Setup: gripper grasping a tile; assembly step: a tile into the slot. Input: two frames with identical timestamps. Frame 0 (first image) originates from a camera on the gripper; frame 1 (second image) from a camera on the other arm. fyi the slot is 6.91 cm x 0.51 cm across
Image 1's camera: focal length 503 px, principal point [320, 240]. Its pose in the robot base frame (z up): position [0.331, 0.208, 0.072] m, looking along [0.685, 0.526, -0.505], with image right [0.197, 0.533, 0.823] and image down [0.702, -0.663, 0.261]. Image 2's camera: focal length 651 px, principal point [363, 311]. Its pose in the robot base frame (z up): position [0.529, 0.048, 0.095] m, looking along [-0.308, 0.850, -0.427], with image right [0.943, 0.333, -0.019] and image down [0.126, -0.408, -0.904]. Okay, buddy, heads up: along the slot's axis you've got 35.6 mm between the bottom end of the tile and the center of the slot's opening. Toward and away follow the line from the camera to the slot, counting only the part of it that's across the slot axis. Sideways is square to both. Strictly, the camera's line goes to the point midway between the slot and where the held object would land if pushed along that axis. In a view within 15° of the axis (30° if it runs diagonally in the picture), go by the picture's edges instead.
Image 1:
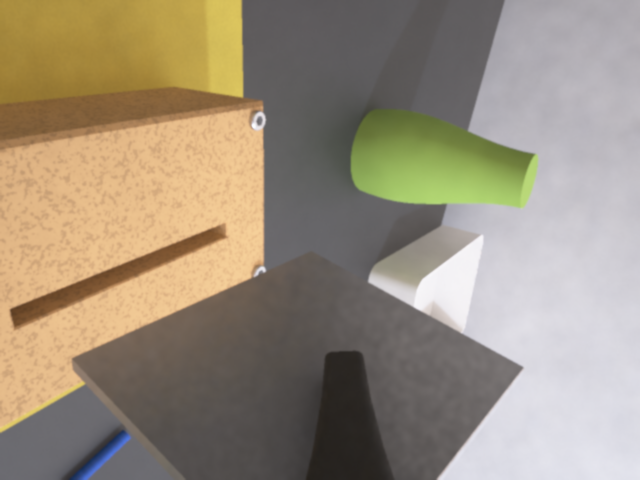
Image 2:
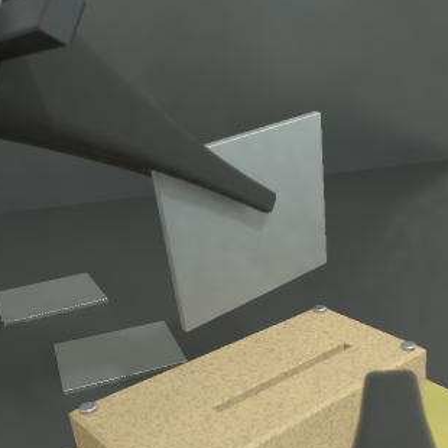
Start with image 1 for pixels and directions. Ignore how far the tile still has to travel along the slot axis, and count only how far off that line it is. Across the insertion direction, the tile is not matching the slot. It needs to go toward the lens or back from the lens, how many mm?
Back from the lens, 7.9 mm.

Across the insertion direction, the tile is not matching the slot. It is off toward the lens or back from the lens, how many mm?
Toward the lens, 7.9 mm.

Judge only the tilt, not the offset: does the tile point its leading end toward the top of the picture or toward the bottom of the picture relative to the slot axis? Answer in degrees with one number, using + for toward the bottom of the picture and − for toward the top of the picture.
-8.8
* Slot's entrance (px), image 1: [139, 266]
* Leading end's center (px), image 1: [215, 298]
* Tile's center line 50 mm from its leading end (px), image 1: [394, 425]
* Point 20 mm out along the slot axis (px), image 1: [189, 288]
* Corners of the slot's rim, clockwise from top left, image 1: [10, 309], [226, 222], [227, 236], [15, 328]
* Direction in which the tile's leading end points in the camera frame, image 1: [-0.75, -0.39, 0.53]
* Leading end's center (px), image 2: [259, 293]
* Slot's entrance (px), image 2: [287, 373]
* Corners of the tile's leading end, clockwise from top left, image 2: [182, 329], [321, 260], [326, 263], [186, 332]
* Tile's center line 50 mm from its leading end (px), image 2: [246, 168]
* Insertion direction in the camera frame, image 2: [0.02, 0.90, 0.43]
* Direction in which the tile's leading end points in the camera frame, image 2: [0.00, 0.83, 0.56]
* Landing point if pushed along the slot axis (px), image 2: [267, 374]
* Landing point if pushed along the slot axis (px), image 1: [119, 255]
